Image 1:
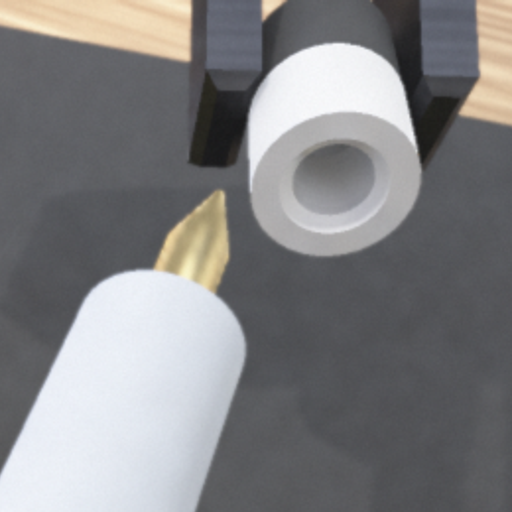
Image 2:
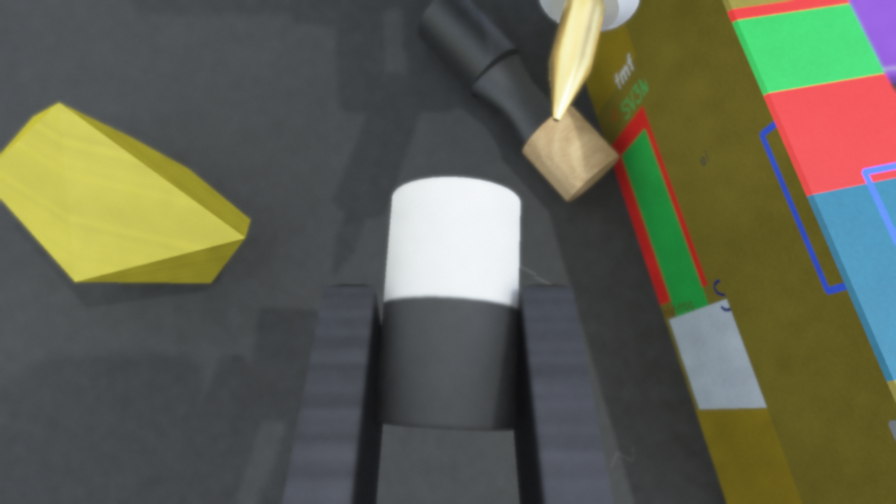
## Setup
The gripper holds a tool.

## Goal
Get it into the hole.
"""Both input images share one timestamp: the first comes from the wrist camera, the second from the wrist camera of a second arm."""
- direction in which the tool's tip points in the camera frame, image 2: [-0.27, 0.91, -0.31]
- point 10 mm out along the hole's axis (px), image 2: [460, 122]
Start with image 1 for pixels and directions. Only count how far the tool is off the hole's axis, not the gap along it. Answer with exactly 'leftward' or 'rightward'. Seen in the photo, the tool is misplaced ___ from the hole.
leftward
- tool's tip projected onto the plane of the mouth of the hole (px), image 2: [556, 194]
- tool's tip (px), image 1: [219, 194]
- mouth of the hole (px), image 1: [334, 187]
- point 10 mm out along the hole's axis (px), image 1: [342, 255]
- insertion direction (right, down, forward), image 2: [-0.05, 0.96, -0.26]
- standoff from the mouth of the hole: 8.7 mm
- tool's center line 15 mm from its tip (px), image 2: [583, 13]
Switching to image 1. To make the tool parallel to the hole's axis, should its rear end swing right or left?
right
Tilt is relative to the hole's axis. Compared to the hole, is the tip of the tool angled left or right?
Right.
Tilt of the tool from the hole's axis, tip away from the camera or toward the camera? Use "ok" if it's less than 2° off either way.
ok
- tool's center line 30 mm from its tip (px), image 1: [109, 465]
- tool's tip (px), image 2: [556, 119]
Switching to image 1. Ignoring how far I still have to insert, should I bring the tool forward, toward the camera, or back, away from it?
I should bring it back.
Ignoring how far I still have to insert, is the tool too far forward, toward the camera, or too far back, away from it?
It's too far forward.
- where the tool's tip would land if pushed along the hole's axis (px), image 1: [219, 137]
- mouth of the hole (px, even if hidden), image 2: [456, 202]
